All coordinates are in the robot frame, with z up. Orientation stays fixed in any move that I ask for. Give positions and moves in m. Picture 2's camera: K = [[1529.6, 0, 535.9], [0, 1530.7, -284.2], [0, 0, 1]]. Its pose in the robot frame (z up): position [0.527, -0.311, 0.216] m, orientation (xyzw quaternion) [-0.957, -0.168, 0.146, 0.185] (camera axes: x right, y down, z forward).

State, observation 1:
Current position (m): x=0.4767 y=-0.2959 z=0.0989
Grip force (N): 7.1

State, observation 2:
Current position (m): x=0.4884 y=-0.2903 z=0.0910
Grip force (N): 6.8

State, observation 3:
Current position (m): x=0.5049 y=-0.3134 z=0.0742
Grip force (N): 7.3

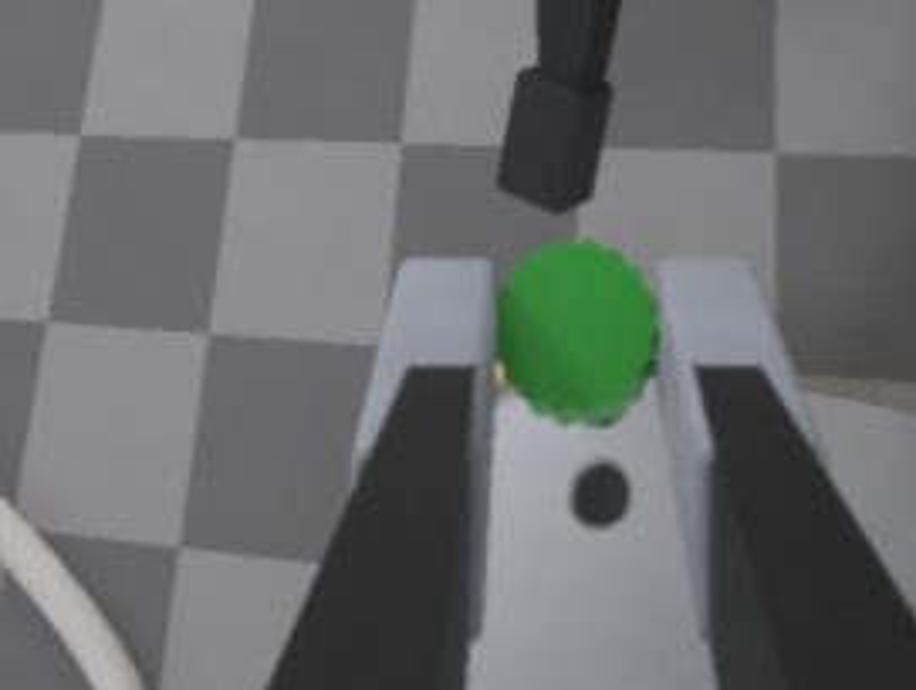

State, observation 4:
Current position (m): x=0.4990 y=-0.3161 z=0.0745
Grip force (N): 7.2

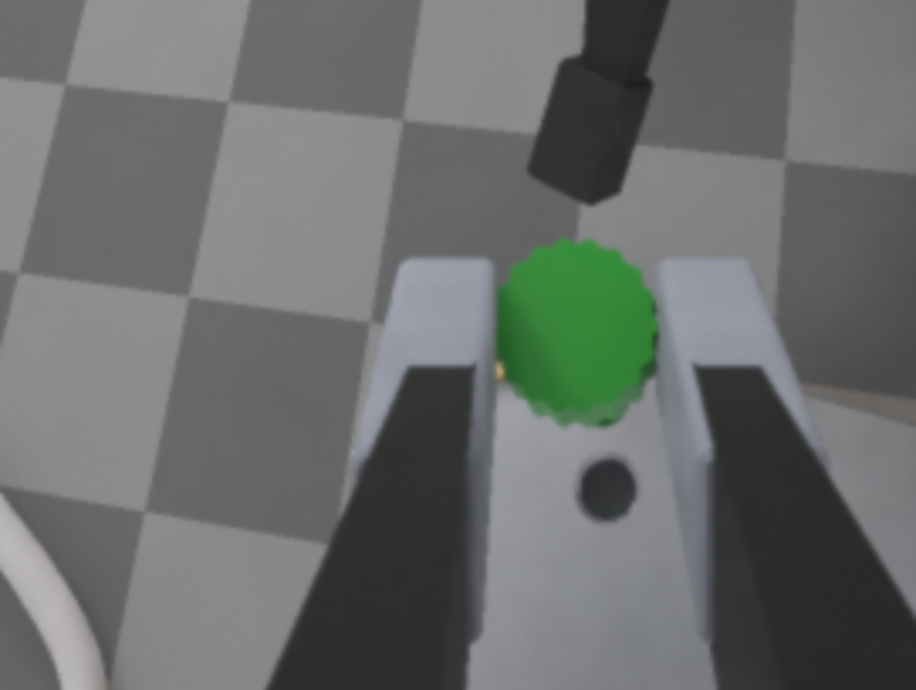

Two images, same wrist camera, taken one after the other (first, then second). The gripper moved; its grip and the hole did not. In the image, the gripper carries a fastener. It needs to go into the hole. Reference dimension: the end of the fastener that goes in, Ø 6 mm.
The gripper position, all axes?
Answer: x=0.4990 y=-0.3161 z=0.0745
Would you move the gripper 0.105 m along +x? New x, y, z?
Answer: x=0.6040 y=-0.3161 z=0.0745
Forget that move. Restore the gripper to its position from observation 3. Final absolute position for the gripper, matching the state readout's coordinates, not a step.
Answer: x=0.5049 y=-0.3134 z=0.0742
